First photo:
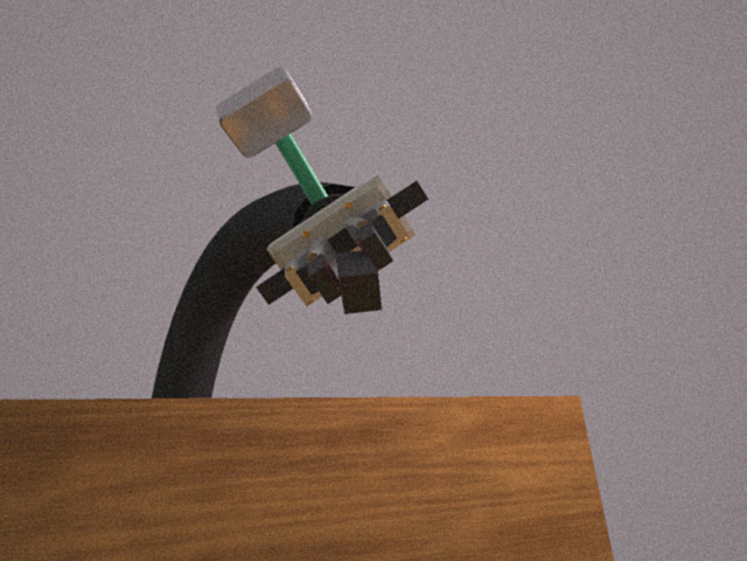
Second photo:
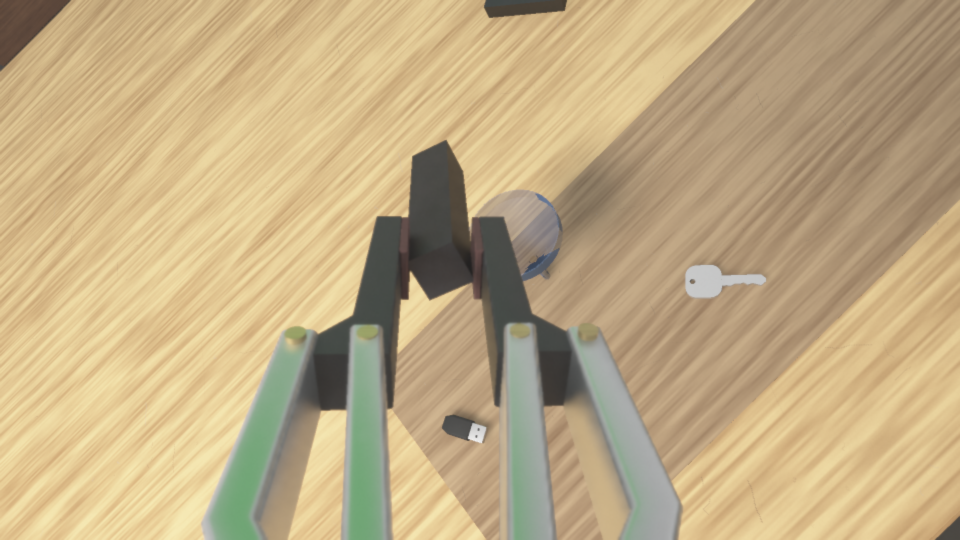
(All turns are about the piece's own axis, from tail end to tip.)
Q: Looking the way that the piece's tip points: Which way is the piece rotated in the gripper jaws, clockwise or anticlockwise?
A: Anticlockwise
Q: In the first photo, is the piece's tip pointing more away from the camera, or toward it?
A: Toward
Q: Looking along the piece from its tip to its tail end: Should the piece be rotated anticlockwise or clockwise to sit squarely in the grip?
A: Anticlockwise
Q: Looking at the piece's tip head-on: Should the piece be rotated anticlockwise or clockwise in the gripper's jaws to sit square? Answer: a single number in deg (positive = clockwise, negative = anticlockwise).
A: -27
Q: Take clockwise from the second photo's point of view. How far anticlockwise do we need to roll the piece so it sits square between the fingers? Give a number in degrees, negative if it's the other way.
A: -27
